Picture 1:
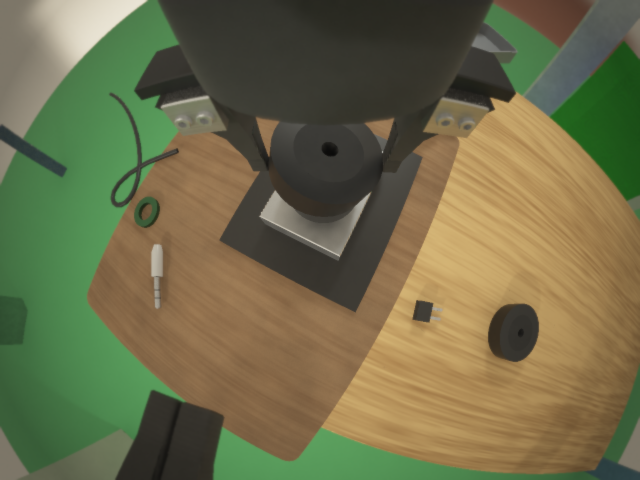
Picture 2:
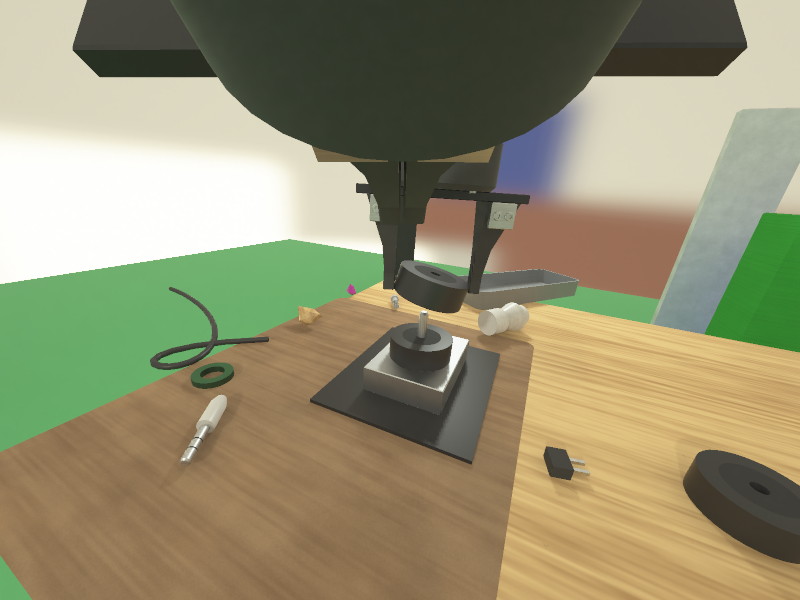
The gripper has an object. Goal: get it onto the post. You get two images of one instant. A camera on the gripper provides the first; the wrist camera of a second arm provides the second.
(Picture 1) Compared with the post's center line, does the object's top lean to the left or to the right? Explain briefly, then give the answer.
Leading end at [320, 168]
20 mm back along its center line: [329, 149]
If it were straight, that would be at [319, 148]
The difference has a component of 10.3 px to the right
At about 2.13 px/mm, that's 10.3 / 2.13 = 4.8 mm
Its top leans asin(4.8 / 20) = 14° that way, so its leading end points to the left
Final answer: right
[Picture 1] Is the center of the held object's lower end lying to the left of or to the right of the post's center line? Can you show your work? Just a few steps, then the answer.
Leading end at [320, 168], post at [323, 161]
Gap along the axis ≈ 18.5 mm
Pushed straight on, it lands at [320, 182]
Its miss has a component of 3.2 px to the left
Scale that way ≈ 1.62 px/mm
Offset = 3.2 / 1.62 = 2.0 mm
Final answer: left
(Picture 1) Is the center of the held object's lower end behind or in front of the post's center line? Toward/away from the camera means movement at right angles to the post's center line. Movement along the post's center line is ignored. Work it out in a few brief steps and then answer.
Picture 1: leading end at [320, 168], post at [323, 161]
Picture 2: leading end at [426, 297], post at [424, 311]
Let g be the gap along the axis, d the offset away from picture 1's camera, and s the offset to the right in picture 1
s ≈ -2.0 mm
In picture 1 it looks -3.5 mm out along the axis: 0.5 g + 0.86 d + 0.01 s = -3.5
In picture 2 it looks 11.6 mm out along the axis: 0.93 g + 0.36 d + 0.07 s = 11.6
Solving: g = 18.3 mm, d = -14.7 mm
Final answer: in front
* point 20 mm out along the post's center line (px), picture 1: [323, 144]
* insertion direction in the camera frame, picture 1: [0.01, 0.22, 0.98]
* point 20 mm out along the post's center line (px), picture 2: [426, 289]
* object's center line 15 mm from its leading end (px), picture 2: [433, 280]
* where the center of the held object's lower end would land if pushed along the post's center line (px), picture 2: [424, 318]
